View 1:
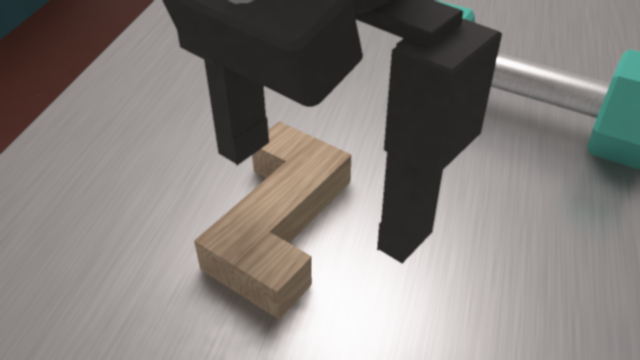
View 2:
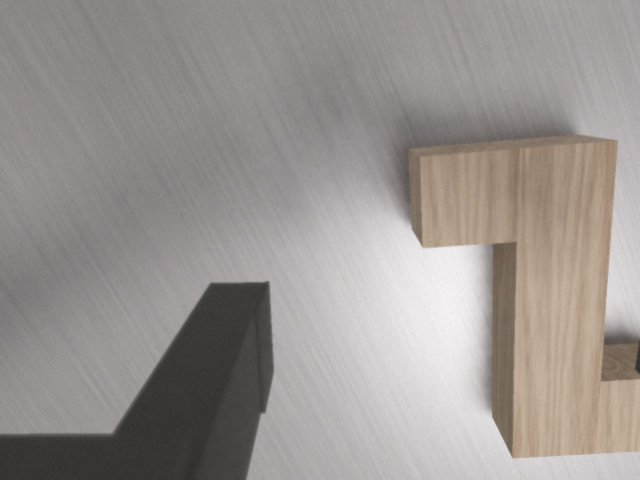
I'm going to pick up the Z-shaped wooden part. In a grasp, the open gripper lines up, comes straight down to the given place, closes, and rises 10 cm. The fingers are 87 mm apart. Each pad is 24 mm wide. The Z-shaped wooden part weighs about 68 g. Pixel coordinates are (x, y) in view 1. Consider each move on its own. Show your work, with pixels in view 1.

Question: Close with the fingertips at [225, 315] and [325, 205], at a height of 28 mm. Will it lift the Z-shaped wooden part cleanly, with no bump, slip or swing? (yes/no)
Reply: Way in: clear.
Between the pads: nothing. They close 4 mm short of it.
Answer: no

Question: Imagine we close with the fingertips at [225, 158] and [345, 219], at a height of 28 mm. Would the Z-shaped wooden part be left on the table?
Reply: Way in: clear.
Between the pads: nothing. They close 4 mm short of it.
Answer: Yes

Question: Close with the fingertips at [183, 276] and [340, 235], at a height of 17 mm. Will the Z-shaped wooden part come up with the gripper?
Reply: Way in: clear.
The fingers overlap it by 6 mm from their tips.
Width at the pads: 41 mm
Once gripped, the pads press on it head-on.
Weight: about 68 g
Center of mass: [279, 209], 42 mm horizontally from the middle of where it's gripped
The pads can hold that.
Answer: Yes.

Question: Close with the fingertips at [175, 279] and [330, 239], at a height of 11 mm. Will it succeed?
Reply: Way in: clear.
The fingers overlap it by 13 mm from their tips.
Width at the pads: 51 mm
Once gripped, the pads press on it about 15° from head-on.
Weight: about 68 g
Center of mass: [279, 209], 40 mm horizontally from the middle of where it's gripped
The pads can hold that.
Answer: Yes.

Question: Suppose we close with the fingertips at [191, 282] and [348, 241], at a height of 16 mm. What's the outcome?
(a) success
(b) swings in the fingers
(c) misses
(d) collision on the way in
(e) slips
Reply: Way in: clear.
The fingers overlap it by 8 mm from their tips.
Width at the pads: 49 mm
Once gripped, the pads press on it head-on.
Weight: about 68 g
Center of mass: [279, 209], 45 mm horizontally from the middle of where it's gripped
The pads can hold that.
Answer: a
